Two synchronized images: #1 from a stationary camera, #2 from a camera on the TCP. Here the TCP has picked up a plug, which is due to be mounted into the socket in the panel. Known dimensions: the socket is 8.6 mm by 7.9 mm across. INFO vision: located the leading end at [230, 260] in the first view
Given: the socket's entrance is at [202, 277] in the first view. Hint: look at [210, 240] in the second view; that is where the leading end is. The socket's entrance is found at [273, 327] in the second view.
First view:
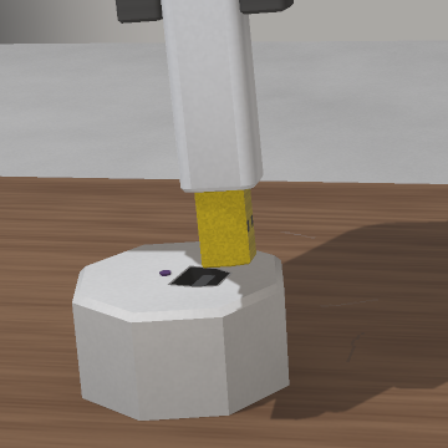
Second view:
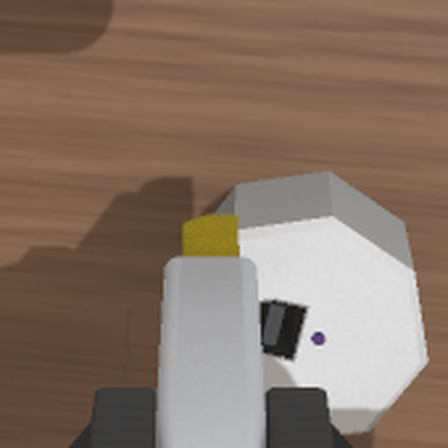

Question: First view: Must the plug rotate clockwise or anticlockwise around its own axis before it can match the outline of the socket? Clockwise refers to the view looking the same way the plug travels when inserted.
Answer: Clockwise

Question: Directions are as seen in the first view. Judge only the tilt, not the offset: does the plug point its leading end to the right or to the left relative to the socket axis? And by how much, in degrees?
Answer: Right, 2 degrees

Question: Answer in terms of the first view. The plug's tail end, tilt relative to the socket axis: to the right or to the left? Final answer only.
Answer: Left

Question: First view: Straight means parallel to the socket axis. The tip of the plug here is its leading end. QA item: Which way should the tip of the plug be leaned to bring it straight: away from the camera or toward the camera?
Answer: The tip should be leaned 7° away from the camera.

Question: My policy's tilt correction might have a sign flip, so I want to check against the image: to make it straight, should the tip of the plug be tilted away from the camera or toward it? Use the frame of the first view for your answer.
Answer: The tip should be tilted away from the camera.

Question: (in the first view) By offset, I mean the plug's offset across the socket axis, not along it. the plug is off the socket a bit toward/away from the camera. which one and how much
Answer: toward, 19.5 mm
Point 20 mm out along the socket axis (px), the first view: [193, 163]
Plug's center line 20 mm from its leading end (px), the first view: [217, 133]
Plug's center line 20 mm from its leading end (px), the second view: [210, 326]
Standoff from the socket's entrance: 9.7 mm
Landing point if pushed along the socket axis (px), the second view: [214, 211]
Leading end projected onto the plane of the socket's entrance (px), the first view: [234, 318]

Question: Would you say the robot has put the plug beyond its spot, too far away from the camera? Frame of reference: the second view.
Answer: No

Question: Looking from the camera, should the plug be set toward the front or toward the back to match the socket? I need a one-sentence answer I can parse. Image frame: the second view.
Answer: It should be set toward the back.
